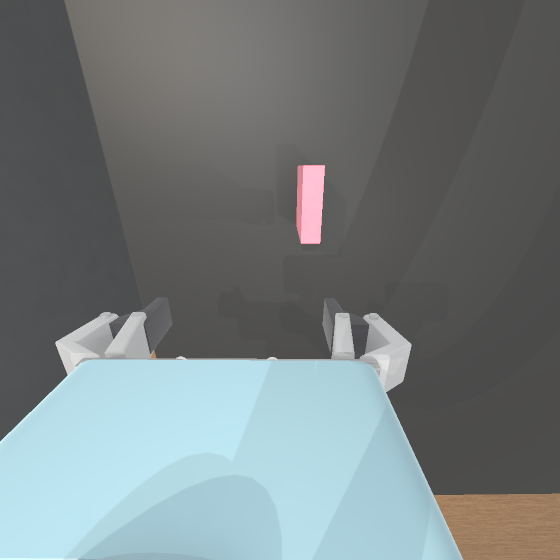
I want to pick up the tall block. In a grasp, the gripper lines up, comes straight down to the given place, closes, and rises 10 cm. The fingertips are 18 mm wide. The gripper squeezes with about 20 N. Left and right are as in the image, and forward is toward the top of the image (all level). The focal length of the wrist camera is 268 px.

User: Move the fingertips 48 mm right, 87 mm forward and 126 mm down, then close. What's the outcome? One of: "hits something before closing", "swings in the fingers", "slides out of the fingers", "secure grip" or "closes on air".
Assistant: secure grip

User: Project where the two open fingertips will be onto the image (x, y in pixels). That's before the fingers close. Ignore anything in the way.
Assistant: (262, 156) and (363, 156)

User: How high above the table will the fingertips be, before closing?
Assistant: 47 mm

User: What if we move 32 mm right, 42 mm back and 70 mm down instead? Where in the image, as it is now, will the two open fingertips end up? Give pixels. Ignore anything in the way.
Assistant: (244, 313) and (345, 314)

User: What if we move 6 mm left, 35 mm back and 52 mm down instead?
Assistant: (193, 317) and (304, 317)

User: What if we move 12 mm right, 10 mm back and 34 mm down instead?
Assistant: (206, 299) and (332, 300)

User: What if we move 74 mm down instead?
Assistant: (204, 267) and (310, 267)

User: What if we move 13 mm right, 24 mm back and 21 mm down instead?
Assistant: (205, 327) and (335, 327)

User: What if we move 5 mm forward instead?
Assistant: (168, 303) and (324, 304)

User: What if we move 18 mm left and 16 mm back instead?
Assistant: (145, 333) and (292, 334)

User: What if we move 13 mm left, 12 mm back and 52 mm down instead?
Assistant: (180, 291) and (295, 292)
